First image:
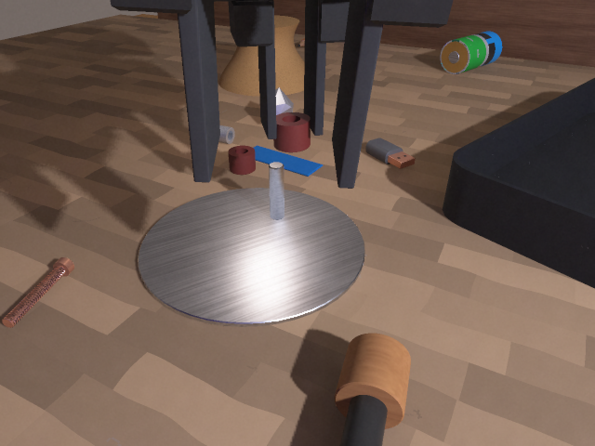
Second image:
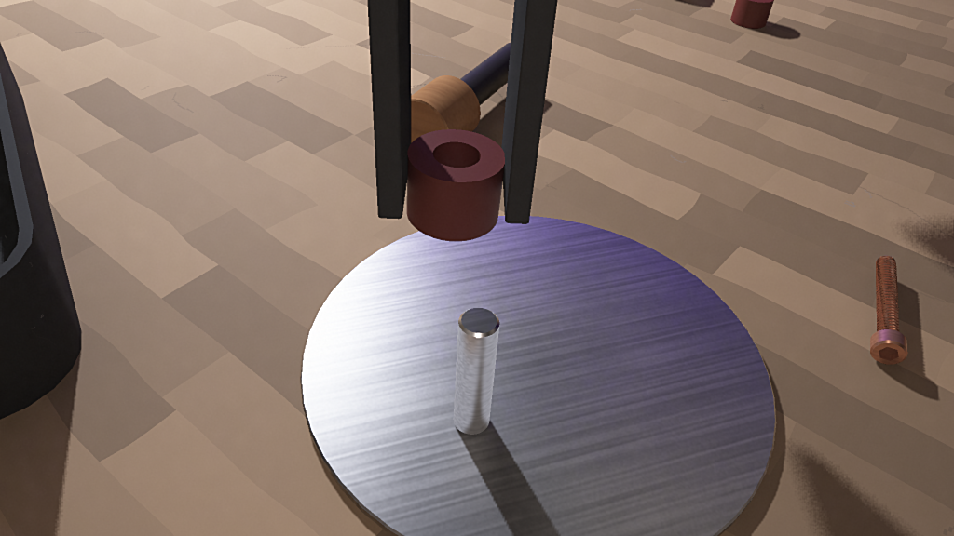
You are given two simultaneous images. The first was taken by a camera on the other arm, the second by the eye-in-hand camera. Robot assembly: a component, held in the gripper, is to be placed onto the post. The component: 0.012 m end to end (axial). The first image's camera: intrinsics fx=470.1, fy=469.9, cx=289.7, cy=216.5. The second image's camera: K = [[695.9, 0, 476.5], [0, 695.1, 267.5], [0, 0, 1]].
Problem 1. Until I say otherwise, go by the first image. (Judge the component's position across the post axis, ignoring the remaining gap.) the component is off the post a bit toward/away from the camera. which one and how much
toward, 10.6 mm
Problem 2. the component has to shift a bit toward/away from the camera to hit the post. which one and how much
away, 10.6 mm
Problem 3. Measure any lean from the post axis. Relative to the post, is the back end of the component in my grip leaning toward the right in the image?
No
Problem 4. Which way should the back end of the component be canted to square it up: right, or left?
It should be canted right.
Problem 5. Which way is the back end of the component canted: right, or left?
It's canted left.
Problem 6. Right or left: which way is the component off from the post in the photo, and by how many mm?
Right, 7.6 mm
